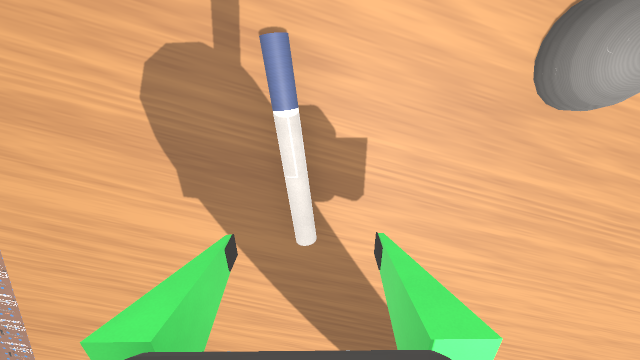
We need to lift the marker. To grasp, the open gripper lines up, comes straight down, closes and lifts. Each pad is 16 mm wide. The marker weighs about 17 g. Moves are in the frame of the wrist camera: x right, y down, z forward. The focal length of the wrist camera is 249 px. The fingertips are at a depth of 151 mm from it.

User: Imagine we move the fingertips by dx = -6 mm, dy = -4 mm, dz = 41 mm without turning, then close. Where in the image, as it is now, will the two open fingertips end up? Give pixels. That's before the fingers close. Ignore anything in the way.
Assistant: (246, 225) and (355, 223)

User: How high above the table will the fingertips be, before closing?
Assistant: 6 mm

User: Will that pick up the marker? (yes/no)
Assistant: yes

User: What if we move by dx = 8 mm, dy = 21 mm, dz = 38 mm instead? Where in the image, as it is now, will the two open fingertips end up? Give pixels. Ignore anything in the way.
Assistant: (263, 259) and (374, 258)

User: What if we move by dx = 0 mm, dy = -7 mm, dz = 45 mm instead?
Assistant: (255, 221) and (362, 219)

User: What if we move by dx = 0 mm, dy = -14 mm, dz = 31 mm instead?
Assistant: (250, 213) and (365, 212)

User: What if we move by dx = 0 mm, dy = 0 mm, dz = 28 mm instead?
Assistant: (249, 234) and (366, 232)

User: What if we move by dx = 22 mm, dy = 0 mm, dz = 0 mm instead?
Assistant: (272, 244) and (410, 242)

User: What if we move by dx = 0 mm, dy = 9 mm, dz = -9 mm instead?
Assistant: (231, 264) and (378, 262)

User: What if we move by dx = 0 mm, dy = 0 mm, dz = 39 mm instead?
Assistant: (253, 231) and (363, 230)
